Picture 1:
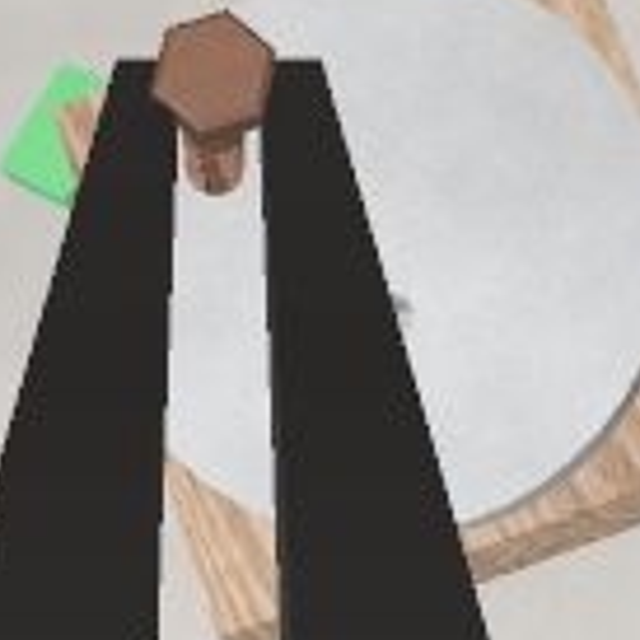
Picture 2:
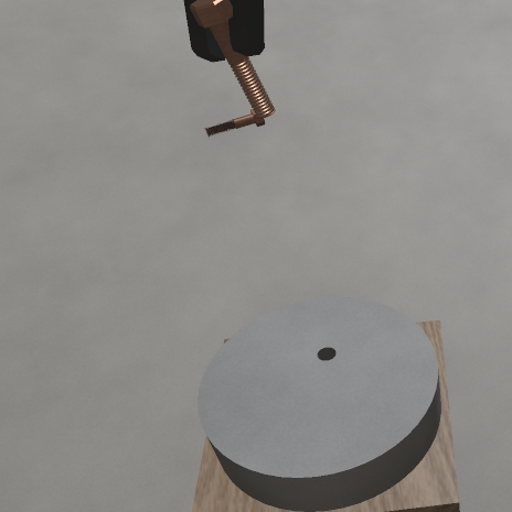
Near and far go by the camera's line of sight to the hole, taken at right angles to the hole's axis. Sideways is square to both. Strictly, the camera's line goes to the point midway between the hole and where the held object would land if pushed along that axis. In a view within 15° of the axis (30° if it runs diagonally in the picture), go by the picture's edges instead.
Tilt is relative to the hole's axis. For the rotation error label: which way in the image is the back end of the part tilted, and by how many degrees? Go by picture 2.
Left, 13°

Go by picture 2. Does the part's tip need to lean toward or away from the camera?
It needs to lean away from the camera.

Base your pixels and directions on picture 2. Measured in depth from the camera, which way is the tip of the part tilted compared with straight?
Toward the camera

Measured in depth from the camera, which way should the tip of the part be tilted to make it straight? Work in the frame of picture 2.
Away from the camera
